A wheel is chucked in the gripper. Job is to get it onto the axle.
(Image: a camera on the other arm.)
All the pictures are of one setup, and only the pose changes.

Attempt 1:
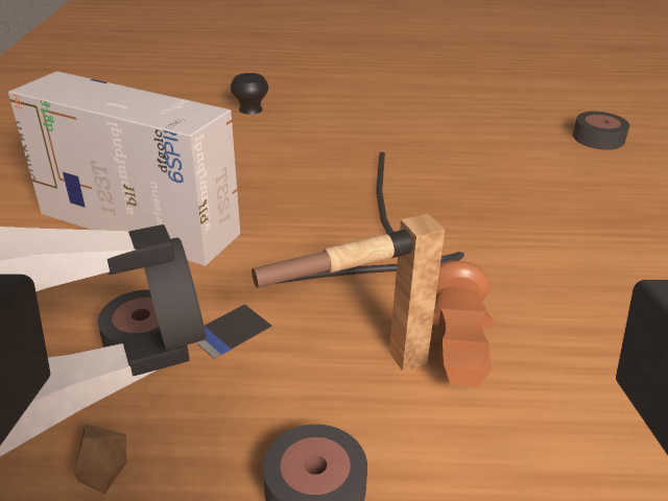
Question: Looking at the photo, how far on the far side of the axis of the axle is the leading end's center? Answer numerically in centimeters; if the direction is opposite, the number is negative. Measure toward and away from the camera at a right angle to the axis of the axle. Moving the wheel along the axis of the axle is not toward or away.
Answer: 0.10
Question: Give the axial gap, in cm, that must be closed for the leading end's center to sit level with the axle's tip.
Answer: 2.42 cm

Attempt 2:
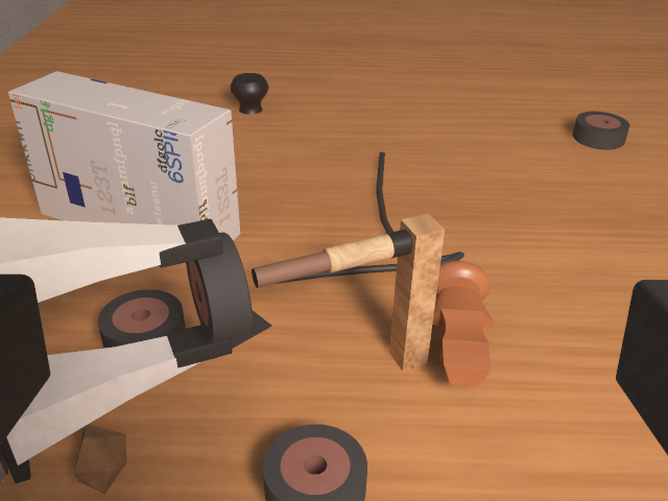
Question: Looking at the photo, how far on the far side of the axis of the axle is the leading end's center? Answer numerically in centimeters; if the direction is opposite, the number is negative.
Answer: 0.00
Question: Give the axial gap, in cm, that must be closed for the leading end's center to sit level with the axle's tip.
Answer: 0.74 cm
